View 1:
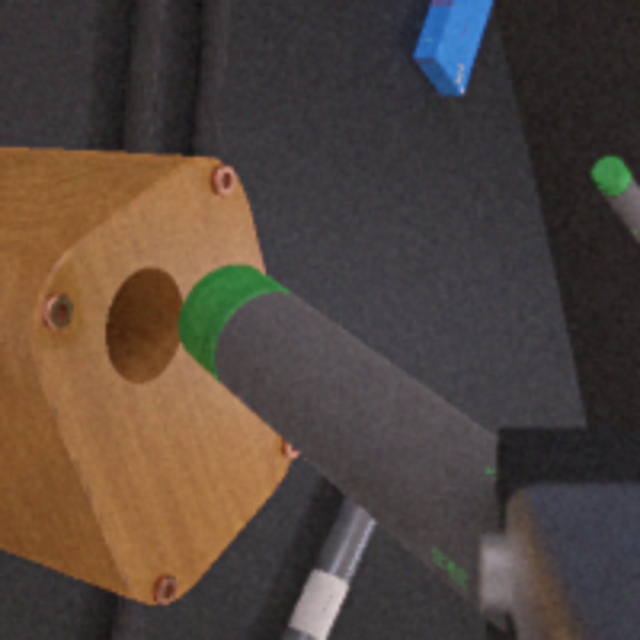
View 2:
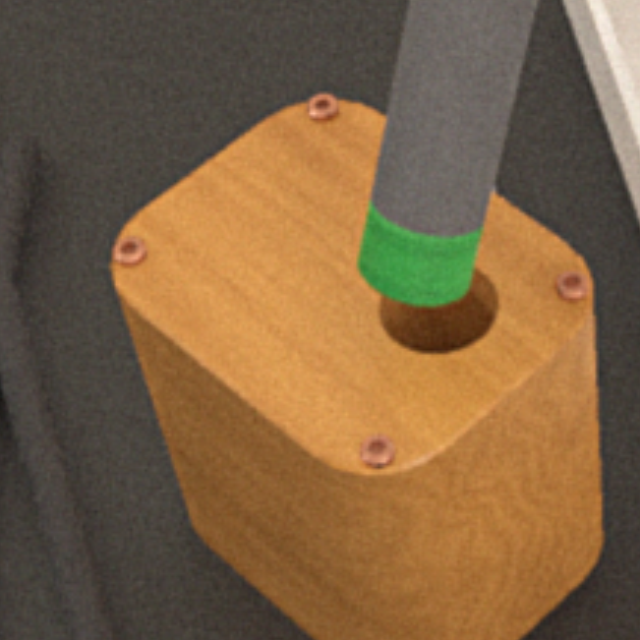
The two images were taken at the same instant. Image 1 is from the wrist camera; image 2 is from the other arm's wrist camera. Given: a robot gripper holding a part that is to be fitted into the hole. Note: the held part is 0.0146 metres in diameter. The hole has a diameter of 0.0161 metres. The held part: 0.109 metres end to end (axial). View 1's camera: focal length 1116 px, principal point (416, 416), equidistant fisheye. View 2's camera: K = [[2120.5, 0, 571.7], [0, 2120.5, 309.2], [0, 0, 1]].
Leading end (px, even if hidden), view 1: (223, 312)
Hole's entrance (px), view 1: (146, 325)
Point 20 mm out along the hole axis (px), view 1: (264, 347)
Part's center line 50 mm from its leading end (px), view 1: (463, 502)
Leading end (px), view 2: (412, 279)
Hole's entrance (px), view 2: (438, 306)
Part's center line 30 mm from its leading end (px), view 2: (458, 70)
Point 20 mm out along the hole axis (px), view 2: (425, 207)
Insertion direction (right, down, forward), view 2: [0.03, 0.62, 0.79]
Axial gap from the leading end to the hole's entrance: 10.5 mm
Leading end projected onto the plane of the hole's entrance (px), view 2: (419, 329)
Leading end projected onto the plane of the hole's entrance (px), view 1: (164, 302)

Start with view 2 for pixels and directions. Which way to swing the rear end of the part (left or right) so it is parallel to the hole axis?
Left

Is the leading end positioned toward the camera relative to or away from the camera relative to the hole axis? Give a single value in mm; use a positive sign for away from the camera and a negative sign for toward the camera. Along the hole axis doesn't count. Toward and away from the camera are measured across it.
-3.5

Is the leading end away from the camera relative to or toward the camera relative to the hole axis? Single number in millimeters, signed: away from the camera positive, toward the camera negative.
-3.5

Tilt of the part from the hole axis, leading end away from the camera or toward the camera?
Toward

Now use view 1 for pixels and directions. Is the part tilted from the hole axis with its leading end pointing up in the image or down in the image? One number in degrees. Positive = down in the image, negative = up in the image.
-17

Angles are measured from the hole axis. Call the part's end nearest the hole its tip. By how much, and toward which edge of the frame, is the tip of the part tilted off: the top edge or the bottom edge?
17° toward the top edge
